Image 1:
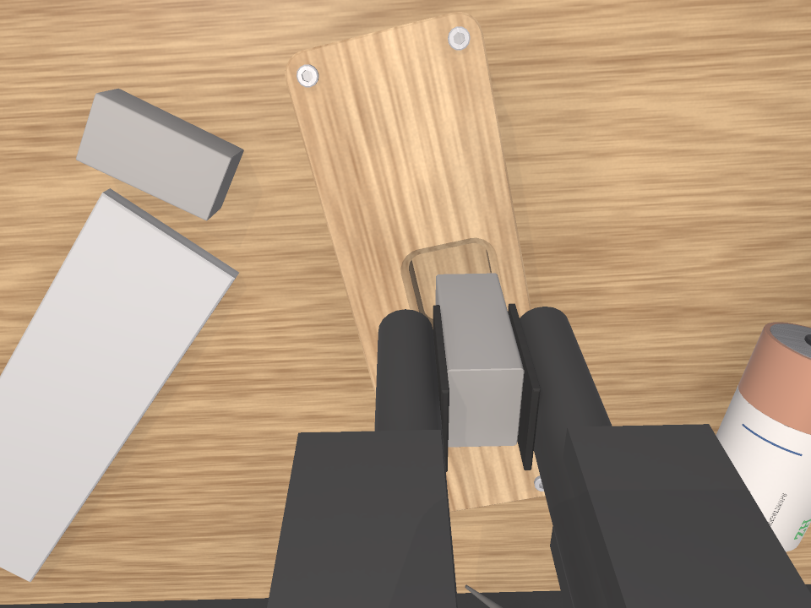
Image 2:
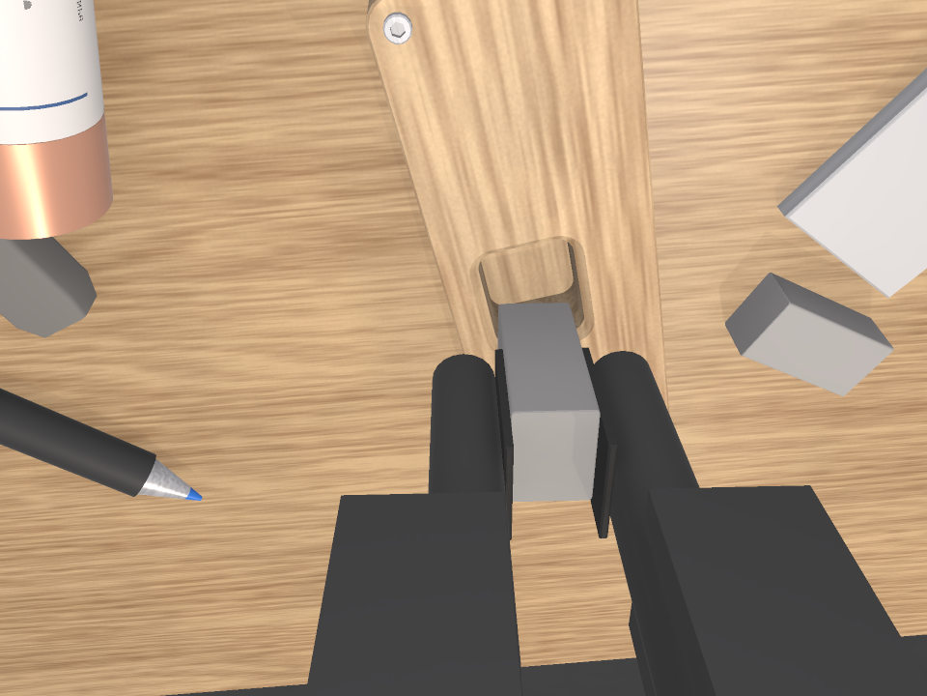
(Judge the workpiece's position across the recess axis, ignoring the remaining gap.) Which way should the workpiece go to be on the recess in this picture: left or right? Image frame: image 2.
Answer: right

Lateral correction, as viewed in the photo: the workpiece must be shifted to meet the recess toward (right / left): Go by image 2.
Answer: Right

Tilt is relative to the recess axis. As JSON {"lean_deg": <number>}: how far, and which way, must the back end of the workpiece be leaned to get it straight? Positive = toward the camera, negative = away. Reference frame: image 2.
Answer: {"lean_deg": -9}

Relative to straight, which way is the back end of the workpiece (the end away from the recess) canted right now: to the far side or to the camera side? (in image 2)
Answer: Camera side

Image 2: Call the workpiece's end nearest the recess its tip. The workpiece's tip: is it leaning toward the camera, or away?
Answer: away

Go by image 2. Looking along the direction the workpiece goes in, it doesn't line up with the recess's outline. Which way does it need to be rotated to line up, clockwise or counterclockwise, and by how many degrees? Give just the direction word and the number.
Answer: counterclockwise 12

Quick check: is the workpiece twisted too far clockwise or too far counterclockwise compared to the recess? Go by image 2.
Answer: clockwise

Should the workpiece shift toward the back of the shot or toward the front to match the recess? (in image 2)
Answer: Toward the front

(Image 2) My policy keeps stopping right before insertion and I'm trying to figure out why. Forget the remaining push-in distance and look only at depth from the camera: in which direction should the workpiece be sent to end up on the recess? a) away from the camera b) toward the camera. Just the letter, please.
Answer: b

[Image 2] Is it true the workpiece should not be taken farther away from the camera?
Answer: Yes
